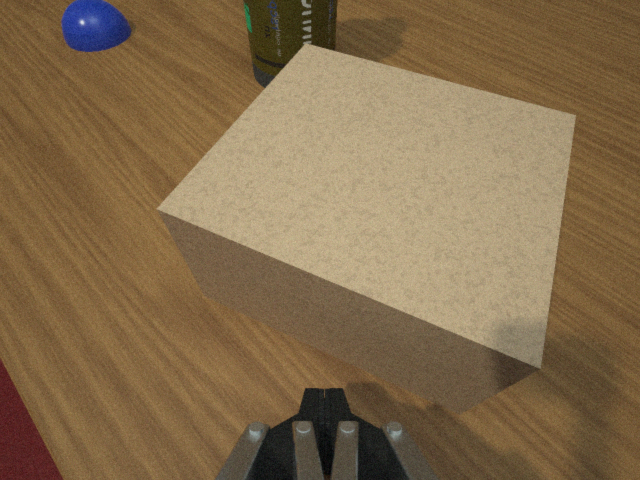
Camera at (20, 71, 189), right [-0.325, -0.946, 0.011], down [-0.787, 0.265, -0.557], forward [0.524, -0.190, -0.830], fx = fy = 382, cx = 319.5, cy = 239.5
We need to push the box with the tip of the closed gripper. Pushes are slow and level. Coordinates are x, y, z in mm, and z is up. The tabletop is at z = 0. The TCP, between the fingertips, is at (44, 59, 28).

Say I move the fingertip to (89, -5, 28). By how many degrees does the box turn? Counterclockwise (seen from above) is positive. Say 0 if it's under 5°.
23

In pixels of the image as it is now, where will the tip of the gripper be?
(418, 271)
